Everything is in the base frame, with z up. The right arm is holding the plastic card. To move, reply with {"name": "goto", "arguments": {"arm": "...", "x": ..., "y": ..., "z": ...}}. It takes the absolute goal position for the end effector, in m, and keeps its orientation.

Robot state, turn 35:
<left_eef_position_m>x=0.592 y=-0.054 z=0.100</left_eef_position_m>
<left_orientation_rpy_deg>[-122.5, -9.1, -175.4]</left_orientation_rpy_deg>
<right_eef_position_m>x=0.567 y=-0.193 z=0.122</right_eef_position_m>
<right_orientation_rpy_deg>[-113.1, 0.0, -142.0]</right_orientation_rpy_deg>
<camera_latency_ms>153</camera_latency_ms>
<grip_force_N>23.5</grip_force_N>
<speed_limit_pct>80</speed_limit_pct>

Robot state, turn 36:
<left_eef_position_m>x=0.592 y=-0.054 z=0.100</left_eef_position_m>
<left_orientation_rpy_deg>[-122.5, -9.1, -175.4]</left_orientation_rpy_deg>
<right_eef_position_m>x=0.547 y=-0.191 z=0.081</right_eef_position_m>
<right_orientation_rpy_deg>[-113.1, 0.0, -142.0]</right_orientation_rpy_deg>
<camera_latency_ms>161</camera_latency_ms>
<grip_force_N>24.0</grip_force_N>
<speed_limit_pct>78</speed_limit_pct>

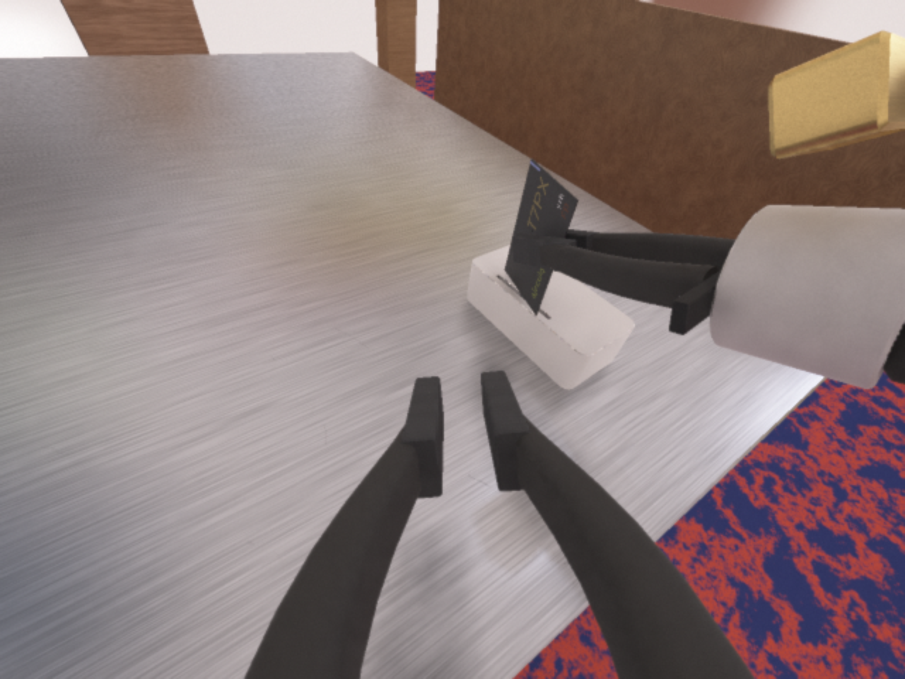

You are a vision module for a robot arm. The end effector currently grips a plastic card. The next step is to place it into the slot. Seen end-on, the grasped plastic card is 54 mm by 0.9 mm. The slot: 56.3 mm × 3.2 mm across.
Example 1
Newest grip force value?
24.0 N
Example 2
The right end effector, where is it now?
x=0.547 y=-0.191 z=0.081
